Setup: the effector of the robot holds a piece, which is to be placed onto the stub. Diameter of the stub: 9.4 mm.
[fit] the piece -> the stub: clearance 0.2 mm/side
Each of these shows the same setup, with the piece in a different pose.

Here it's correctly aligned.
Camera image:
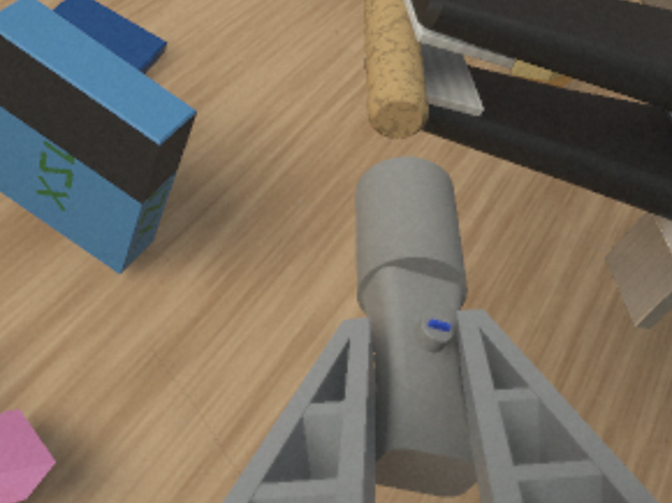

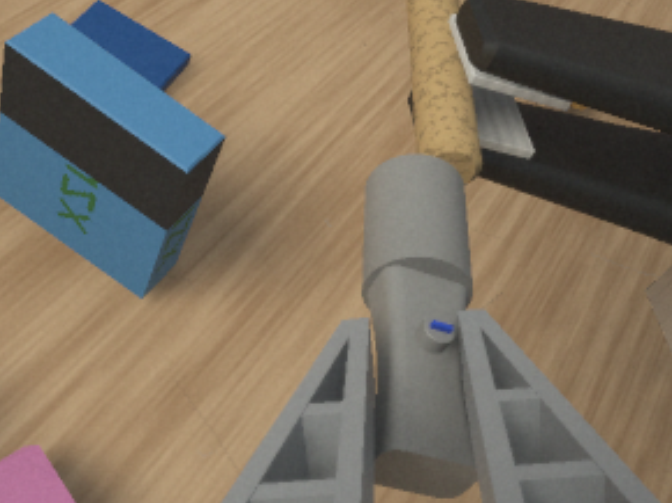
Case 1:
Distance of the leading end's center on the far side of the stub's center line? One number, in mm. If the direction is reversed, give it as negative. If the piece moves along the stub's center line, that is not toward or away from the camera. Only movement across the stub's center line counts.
-0.9
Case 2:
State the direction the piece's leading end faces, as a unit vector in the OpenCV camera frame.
[0.00, -0.74, 0.68]
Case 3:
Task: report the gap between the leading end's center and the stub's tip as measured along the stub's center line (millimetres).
4.3 mm

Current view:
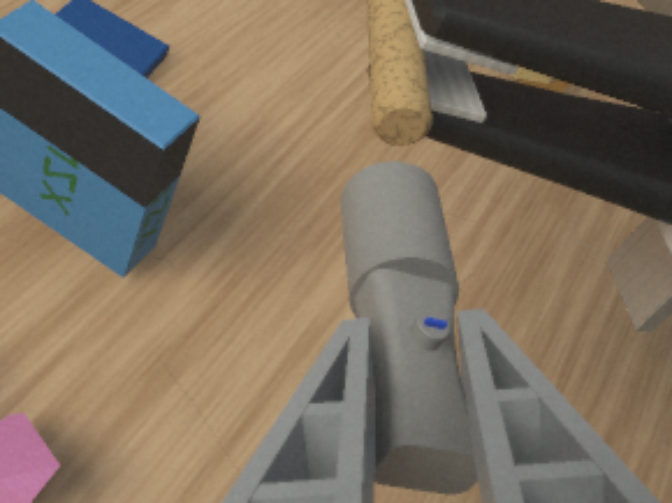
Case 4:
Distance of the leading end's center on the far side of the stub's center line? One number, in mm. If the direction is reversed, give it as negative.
-0.6
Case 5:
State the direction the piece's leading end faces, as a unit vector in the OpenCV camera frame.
[-0.11, -0.69, 0.71]
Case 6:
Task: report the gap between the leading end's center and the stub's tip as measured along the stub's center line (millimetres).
16.6 mm

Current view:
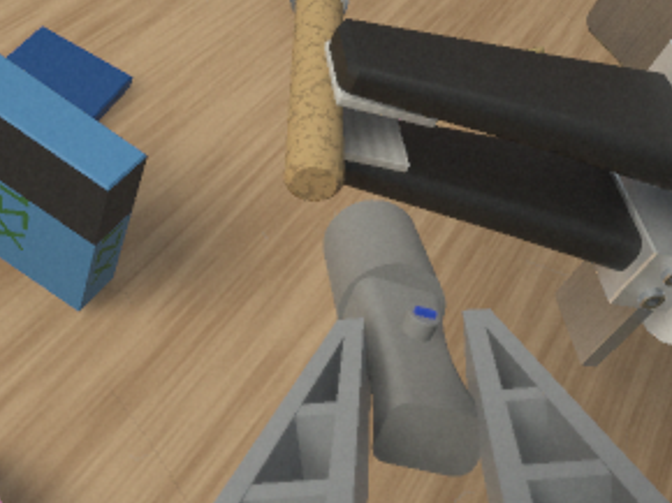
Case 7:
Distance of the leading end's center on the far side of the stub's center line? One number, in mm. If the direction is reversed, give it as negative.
-1.2
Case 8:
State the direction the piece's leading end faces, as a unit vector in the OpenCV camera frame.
[-0.17, -0.47, 0.87]
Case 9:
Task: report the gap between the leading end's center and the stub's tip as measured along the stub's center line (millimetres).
13.9 mm

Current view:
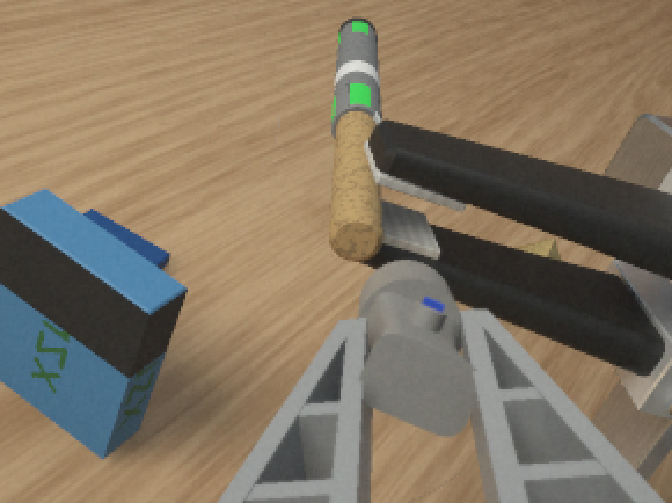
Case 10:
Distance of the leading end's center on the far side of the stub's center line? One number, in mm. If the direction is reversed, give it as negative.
0.4
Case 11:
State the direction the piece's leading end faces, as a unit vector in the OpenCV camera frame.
[-0.02, -0.11, 0.99]
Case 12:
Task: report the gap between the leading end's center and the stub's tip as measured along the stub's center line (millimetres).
21.0 mm

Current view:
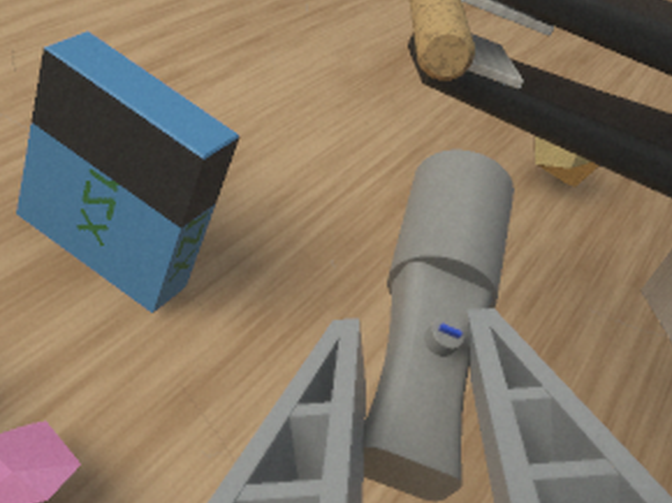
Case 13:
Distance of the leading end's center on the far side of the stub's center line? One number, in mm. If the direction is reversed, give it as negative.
7.3
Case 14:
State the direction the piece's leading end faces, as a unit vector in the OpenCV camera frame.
[0.20, -0.75, 0.63]
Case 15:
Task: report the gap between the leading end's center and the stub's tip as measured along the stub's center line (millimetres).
28.5 mm

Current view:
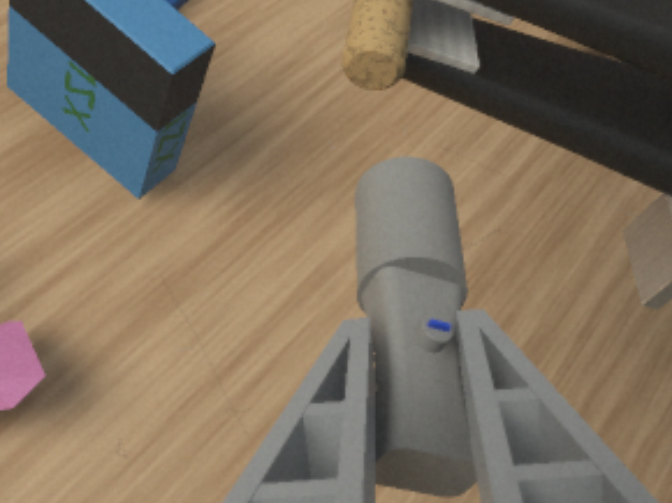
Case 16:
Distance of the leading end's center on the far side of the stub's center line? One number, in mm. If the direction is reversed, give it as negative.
6.2
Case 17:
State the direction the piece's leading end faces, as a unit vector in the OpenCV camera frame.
[-0.04, -0.72, 0.69]
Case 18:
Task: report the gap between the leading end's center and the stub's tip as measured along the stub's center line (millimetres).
18.0 mm

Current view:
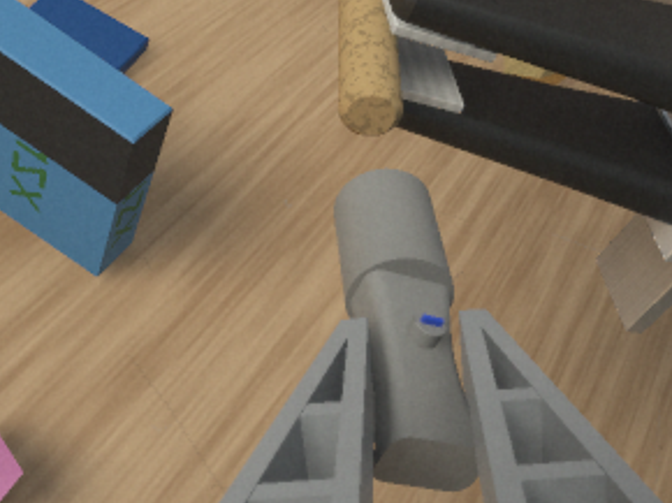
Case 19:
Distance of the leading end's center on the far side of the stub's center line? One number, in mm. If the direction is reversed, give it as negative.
7.1
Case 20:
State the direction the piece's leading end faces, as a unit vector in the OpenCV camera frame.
[-0.13, -0.65, 0.75]
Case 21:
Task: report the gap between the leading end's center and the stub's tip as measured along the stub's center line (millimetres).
12.0 mm
